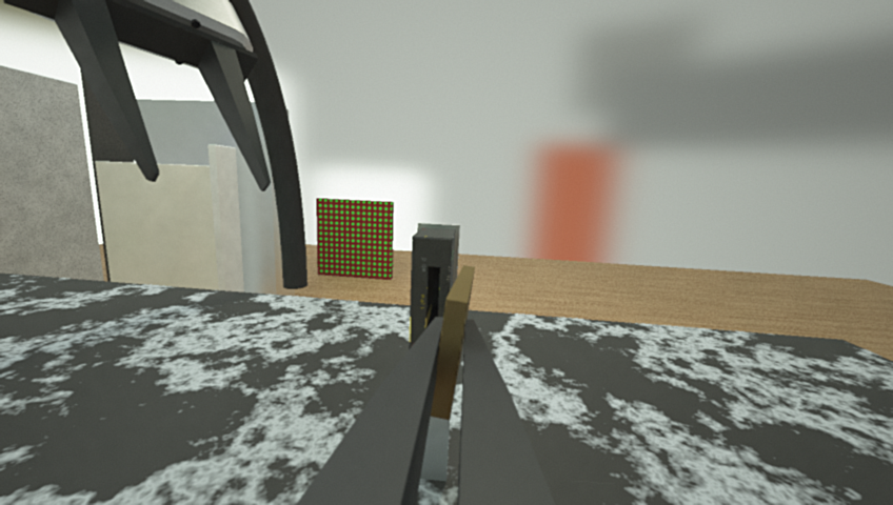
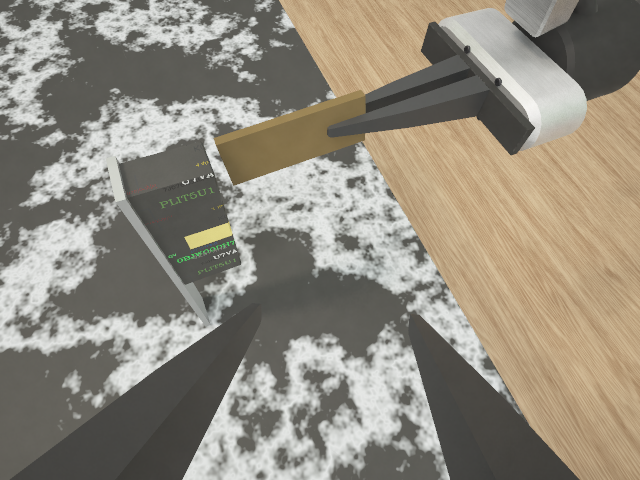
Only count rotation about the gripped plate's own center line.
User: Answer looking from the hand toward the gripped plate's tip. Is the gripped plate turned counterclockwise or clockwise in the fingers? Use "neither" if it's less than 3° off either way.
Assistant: clockwise
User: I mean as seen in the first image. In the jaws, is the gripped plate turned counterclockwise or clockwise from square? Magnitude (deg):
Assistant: 5° clockwise
